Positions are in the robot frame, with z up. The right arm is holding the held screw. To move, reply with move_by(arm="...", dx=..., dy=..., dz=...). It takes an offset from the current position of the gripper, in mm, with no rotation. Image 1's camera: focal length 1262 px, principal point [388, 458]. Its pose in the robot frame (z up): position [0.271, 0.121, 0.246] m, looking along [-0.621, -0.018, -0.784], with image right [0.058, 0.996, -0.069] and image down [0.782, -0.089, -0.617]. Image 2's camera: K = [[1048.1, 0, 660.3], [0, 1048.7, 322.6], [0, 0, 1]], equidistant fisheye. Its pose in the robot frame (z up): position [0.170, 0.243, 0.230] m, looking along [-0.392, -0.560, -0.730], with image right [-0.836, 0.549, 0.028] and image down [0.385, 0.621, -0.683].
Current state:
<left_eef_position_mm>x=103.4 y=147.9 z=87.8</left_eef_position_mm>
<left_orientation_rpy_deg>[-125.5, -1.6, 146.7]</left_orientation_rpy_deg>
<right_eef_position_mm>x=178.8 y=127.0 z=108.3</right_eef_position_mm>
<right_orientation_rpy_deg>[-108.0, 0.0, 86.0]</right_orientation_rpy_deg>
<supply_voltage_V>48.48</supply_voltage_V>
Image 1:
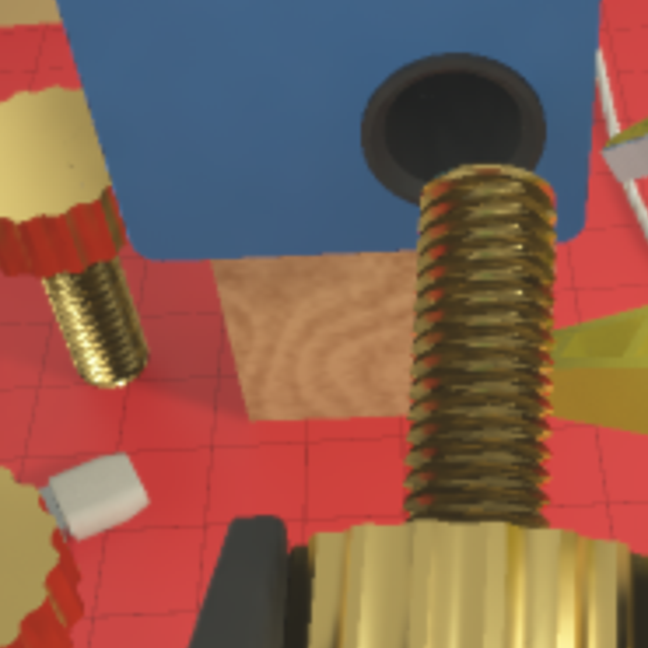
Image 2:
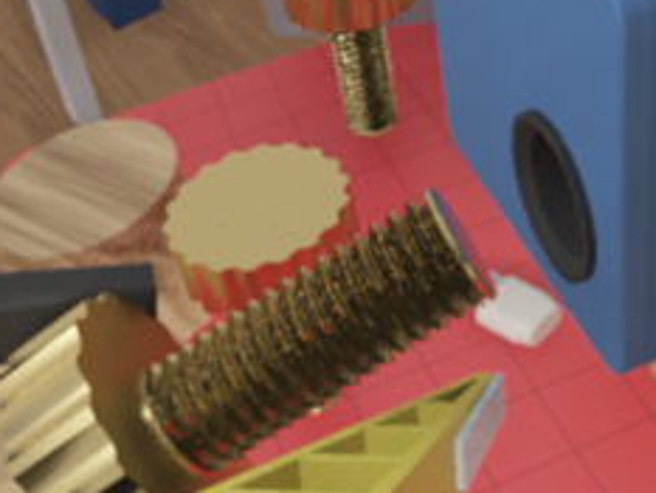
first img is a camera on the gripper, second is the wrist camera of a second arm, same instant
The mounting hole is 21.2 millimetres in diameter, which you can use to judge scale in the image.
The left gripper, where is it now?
x=103.4 y=147.9 z=87.8
